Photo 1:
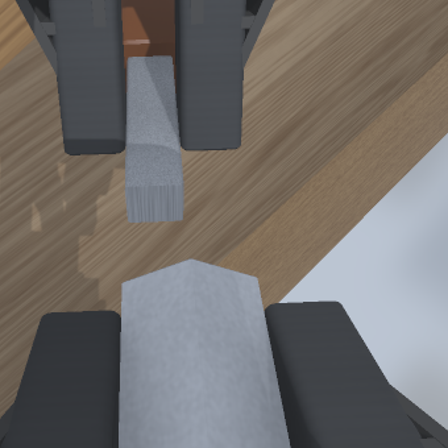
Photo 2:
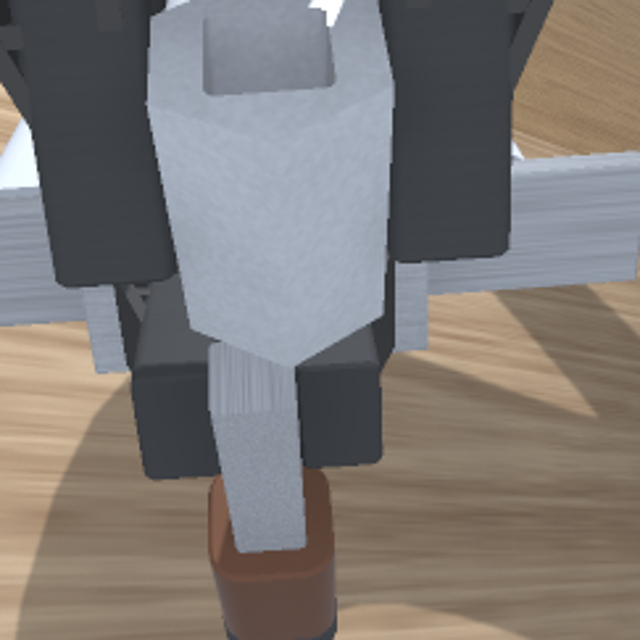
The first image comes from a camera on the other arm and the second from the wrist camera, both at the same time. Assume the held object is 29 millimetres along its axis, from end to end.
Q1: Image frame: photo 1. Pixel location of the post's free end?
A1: [155, 204]
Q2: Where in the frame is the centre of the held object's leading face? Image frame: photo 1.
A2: [188, 297]
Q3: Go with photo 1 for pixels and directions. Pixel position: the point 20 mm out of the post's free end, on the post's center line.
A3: [159, 320]
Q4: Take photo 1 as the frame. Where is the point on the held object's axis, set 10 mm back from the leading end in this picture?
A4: [194, 370]
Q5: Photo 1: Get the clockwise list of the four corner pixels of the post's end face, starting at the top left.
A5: [124, 186], [184, 184], [183, 220], [128, 222]
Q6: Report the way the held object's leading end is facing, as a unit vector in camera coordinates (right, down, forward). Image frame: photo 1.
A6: [-0.04, -0.68, 0.73]
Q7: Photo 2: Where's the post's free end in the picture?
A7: [252, 375]
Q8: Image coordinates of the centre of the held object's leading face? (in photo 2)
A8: [284, 280]
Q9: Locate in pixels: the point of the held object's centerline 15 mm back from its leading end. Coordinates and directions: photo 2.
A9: [276, 173]
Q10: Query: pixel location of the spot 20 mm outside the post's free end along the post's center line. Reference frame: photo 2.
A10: [237, 260]
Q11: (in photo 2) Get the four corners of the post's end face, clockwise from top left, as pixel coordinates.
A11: [209, 343], [292, 337], [297, 409], [209, 415]
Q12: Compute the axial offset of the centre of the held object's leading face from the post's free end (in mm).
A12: 16.7
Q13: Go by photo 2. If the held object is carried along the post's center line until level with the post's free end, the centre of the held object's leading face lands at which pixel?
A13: [290, 374]
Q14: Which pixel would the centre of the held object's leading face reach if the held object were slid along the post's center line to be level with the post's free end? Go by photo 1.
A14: [181, 204]
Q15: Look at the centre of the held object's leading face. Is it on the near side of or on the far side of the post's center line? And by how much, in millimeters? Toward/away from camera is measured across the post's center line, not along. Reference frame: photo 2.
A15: 0.4 mm to the near side
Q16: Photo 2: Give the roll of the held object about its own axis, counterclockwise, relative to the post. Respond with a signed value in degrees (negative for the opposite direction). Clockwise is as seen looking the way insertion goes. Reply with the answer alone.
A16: 0
